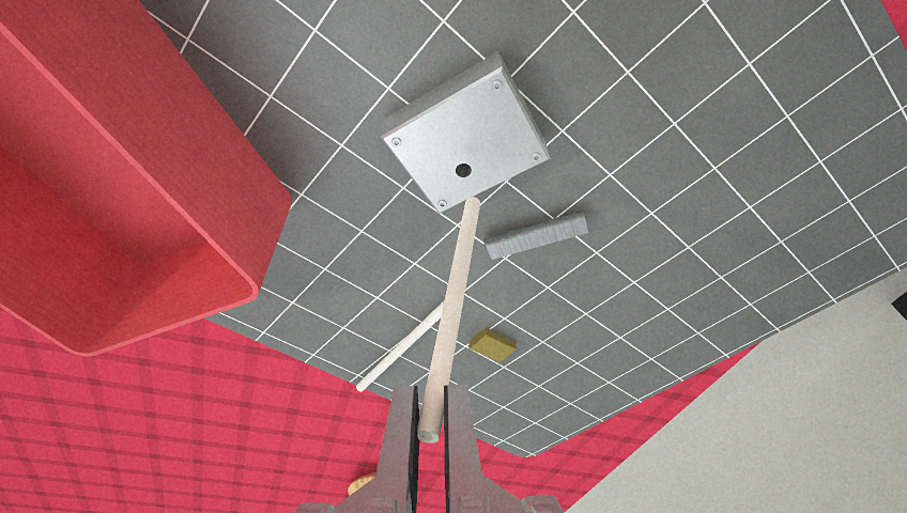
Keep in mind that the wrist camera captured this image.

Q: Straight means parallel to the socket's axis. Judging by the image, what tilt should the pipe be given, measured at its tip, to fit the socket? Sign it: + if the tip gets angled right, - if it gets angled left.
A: -9.4°

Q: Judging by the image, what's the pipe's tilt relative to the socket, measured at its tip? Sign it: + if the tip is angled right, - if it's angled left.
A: 9.4°

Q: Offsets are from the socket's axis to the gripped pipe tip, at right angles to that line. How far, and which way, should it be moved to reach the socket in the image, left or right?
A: 3.2 mm left

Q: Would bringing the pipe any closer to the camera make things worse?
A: No

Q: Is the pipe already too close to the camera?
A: No

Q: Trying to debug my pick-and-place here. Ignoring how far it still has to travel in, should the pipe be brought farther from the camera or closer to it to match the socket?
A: Closer
